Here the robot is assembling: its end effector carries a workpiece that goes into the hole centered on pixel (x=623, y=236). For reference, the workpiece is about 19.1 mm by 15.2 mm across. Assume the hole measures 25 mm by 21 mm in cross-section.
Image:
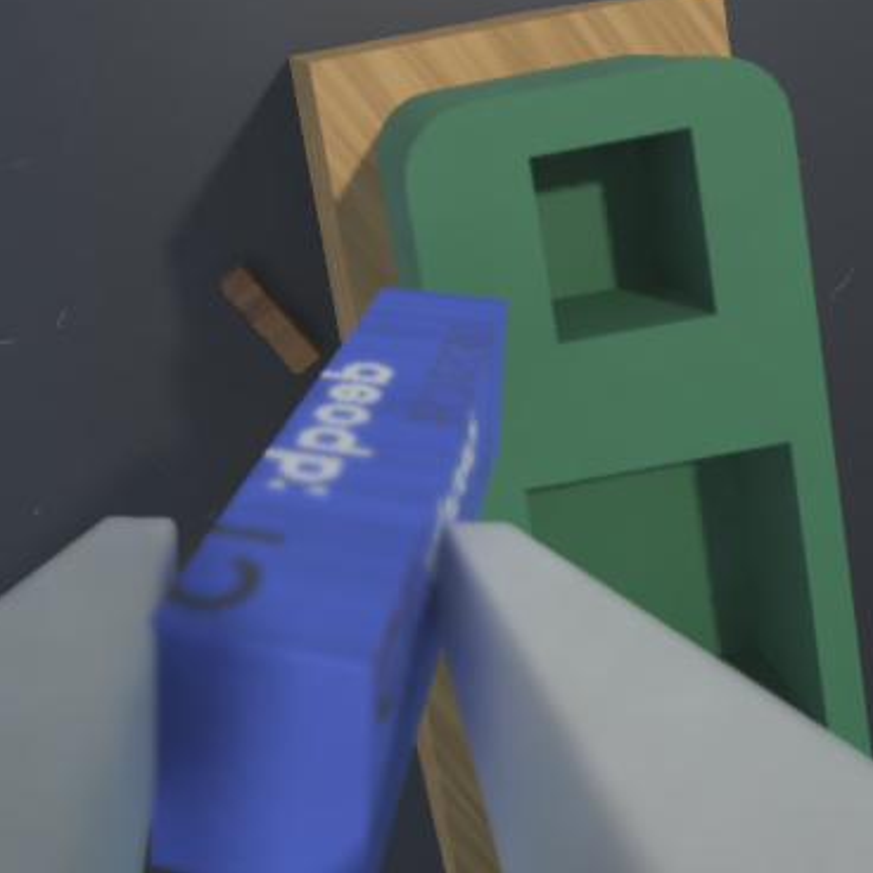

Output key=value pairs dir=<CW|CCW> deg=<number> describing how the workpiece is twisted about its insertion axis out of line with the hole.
dir=CW deg=11.8
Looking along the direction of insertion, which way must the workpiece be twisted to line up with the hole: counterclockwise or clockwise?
counterclockwise
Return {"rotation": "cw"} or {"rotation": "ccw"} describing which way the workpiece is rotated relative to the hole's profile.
{"rotation": "cw"}
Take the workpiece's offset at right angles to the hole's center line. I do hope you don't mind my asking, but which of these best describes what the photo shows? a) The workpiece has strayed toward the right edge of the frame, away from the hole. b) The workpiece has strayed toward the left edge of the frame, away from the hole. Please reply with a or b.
b
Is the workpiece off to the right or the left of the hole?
It's off to the left.
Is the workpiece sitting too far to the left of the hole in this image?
Yes
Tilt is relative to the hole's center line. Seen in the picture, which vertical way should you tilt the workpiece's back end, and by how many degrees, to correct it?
Up, 6.1°
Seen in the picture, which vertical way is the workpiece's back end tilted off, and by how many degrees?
Down, 6.1°
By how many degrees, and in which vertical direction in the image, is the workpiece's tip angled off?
6.1° up
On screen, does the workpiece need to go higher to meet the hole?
Yes
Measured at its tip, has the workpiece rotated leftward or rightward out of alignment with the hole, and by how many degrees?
Rightward, 18.0°
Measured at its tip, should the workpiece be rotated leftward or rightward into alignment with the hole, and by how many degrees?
Leftward, 18.0°
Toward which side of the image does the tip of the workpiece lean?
Right
